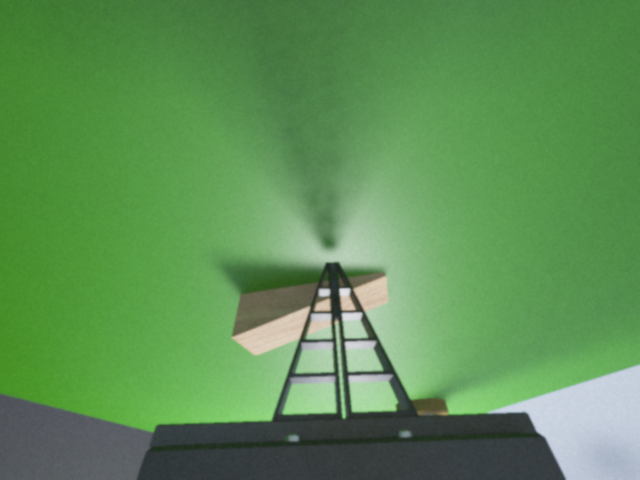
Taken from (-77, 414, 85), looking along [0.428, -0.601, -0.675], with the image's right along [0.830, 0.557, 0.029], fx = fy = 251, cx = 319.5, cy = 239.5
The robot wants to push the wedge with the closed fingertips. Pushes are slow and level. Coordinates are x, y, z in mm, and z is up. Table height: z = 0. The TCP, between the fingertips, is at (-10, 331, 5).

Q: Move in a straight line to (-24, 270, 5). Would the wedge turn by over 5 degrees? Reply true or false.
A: true

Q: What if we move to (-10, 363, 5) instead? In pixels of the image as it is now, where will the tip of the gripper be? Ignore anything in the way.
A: (375, 227)

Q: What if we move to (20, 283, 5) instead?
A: (327, 313)

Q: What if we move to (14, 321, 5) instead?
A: (354, 286)
